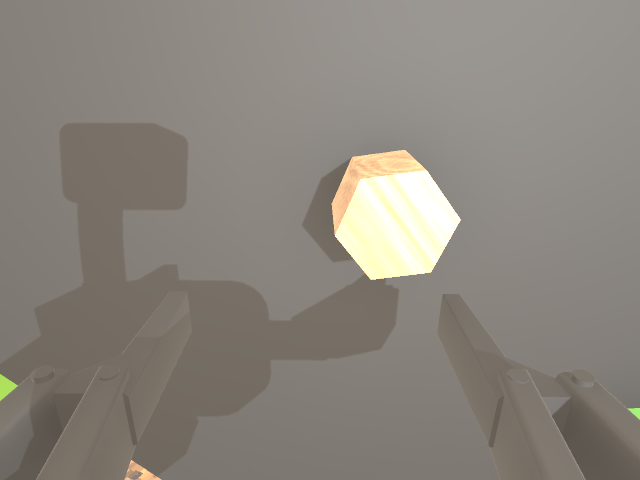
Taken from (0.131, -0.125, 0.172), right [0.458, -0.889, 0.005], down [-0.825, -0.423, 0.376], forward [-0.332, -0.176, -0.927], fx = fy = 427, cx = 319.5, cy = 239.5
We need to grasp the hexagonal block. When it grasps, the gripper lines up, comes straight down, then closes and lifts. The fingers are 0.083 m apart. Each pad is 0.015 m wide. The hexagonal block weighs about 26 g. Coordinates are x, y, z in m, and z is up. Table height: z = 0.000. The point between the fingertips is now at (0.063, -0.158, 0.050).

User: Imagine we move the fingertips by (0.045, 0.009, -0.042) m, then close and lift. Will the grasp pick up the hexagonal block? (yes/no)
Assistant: no
